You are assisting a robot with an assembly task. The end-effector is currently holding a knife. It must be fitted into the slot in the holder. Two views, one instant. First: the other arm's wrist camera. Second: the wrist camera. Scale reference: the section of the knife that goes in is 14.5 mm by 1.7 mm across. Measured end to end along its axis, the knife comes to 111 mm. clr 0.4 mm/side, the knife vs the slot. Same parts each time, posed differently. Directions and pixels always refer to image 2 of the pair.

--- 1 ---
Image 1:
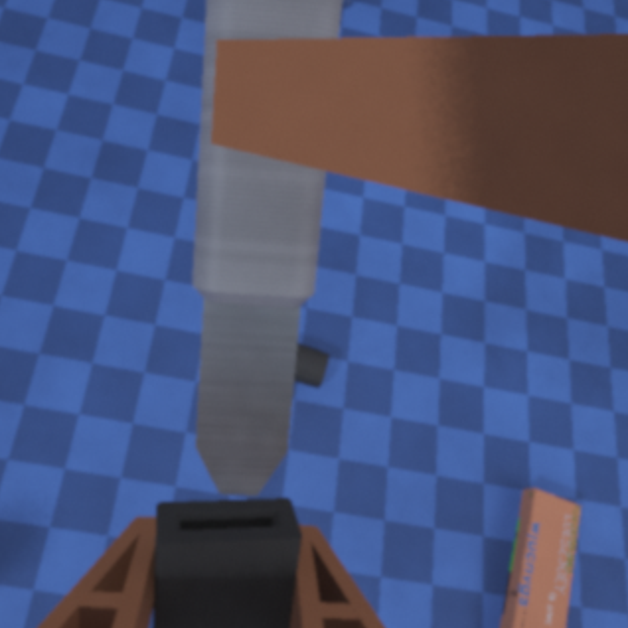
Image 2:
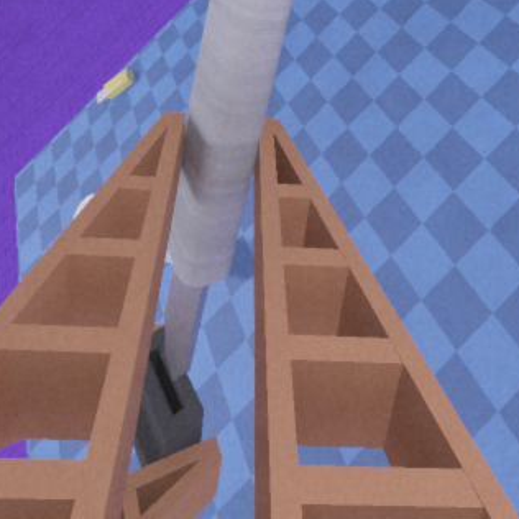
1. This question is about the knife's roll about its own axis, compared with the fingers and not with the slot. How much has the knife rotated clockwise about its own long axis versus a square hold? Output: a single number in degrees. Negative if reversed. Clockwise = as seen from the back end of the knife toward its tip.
-25
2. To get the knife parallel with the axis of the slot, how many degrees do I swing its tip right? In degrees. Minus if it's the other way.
7
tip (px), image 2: (170, 367)
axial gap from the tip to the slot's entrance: 4.4 mm

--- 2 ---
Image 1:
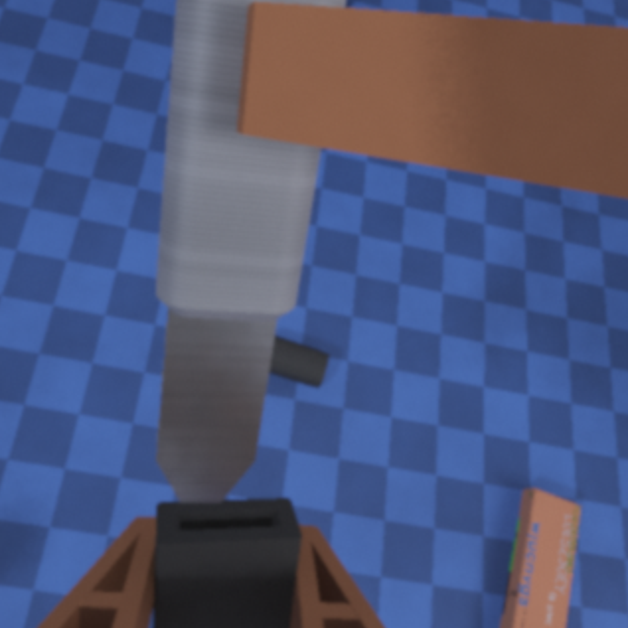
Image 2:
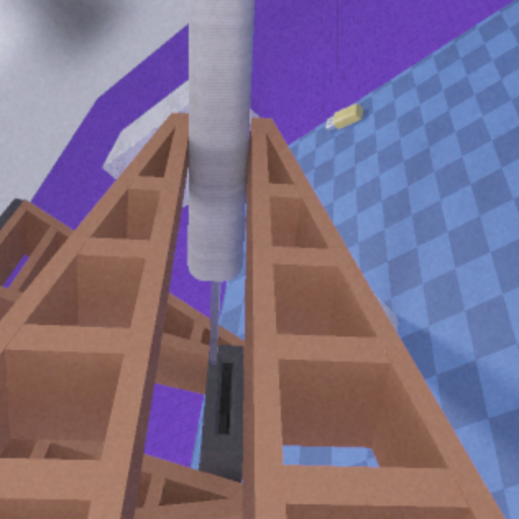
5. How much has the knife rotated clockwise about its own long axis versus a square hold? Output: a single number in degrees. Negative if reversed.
0
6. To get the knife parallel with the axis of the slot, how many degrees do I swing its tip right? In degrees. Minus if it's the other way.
-3
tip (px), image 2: (214, 350)
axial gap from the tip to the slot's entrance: 6.6 mm

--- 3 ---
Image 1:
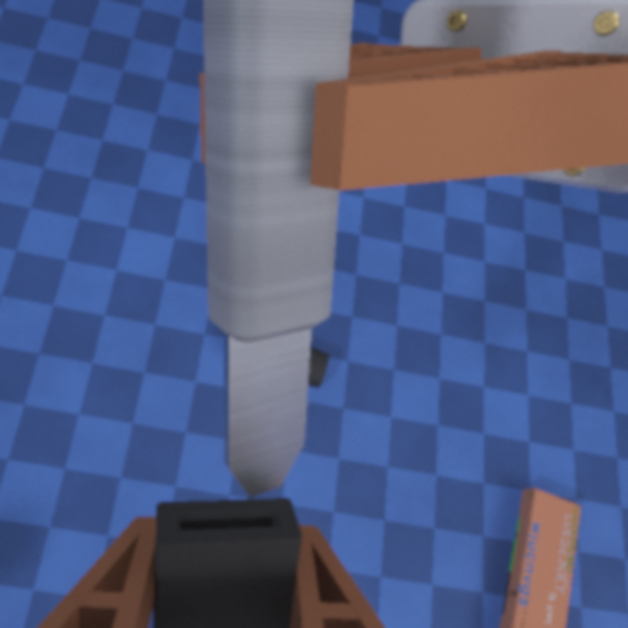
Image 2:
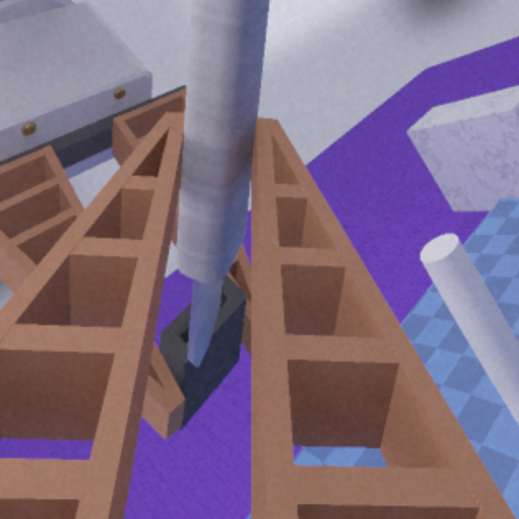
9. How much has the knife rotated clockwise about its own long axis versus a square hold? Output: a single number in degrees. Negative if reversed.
21
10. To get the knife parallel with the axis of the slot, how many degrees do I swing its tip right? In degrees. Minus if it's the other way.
0
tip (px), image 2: (202, 354)
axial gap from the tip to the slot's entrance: 0.4 mm

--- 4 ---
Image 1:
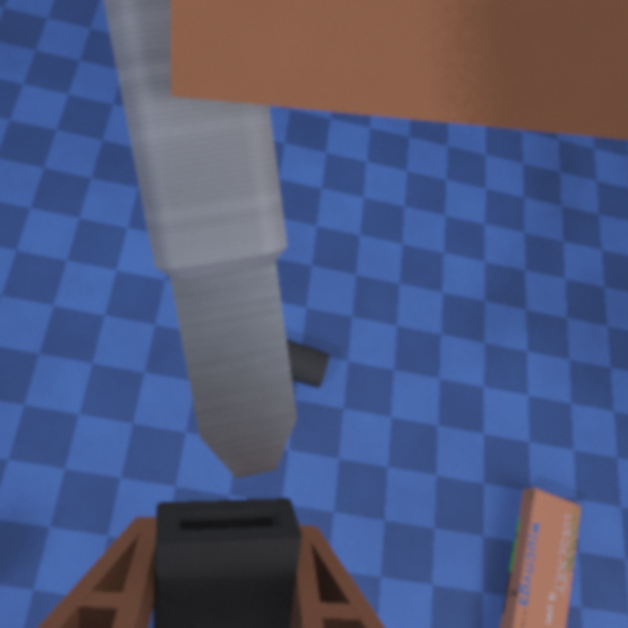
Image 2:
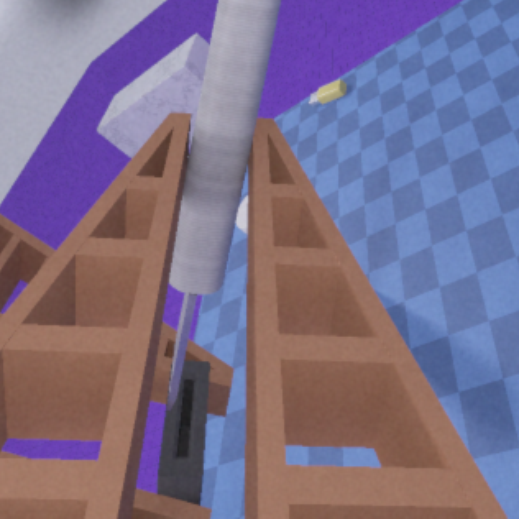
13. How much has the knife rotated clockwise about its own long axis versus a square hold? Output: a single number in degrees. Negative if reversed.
-1
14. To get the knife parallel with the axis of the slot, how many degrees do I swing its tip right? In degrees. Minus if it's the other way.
7
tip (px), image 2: (170, 396)
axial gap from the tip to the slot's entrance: 11.4 mm

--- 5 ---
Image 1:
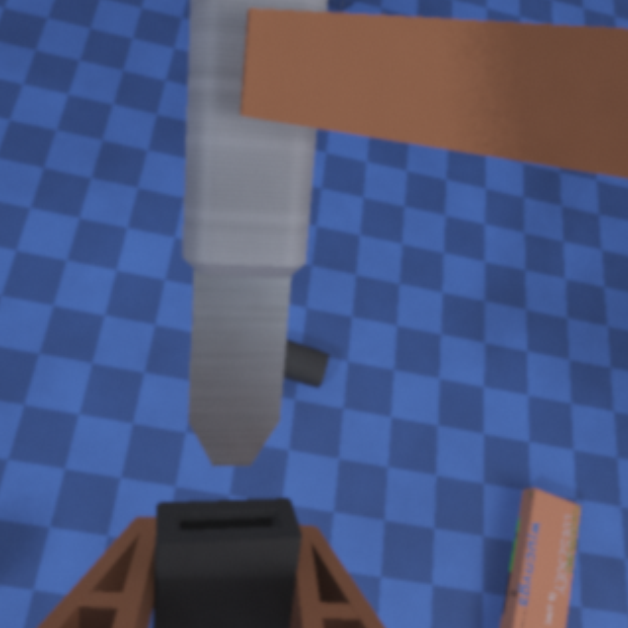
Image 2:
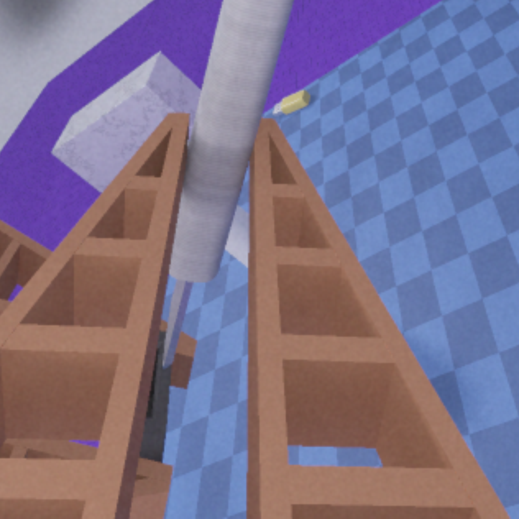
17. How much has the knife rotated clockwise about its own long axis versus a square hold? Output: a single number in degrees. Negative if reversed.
-3
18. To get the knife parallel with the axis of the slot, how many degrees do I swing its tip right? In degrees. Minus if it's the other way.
6
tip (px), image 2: (165, 354)
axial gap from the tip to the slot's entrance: 8.3 mm
